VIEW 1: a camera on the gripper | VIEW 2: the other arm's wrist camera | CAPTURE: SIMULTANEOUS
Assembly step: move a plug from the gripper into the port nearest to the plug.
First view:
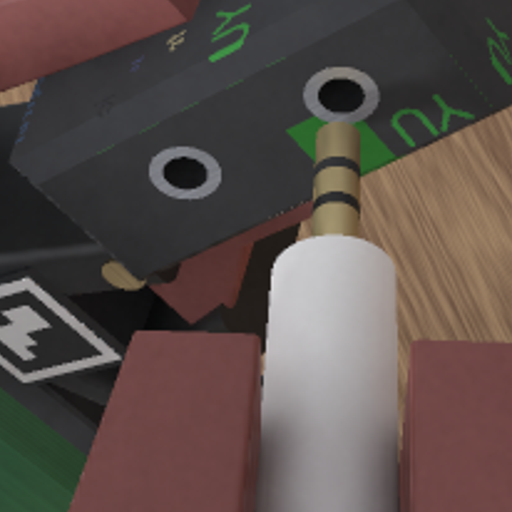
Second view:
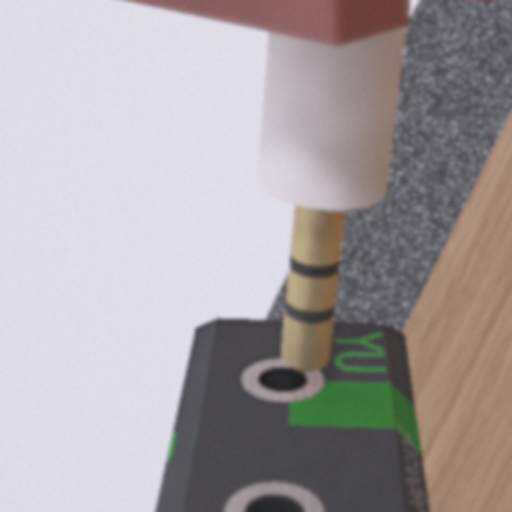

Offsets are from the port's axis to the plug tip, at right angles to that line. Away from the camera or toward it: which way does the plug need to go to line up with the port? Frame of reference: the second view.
away

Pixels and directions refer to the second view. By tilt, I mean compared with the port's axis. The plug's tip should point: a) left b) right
b

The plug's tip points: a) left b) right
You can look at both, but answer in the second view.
a

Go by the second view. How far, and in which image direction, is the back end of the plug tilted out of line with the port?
3° to the right

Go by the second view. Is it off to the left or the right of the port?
right

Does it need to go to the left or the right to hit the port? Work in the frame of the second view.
left
